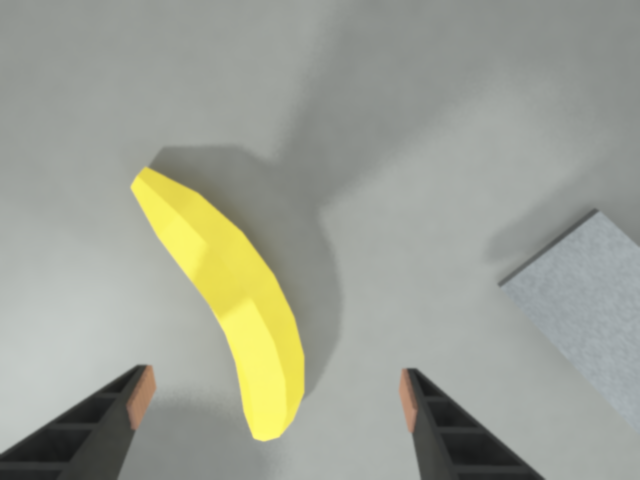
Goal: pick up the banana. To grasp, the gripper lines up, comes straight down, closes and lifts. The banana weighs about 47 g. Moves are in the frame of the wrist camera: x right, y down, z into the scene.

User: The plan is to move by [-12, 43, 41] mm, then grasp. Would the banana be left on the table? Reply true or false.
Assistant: true

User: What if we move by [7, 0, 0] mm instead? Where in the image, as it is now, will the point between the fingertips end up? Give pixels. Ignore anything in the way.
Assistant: [299, 377]

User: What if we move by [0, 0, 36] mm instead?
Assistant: [287, 348]
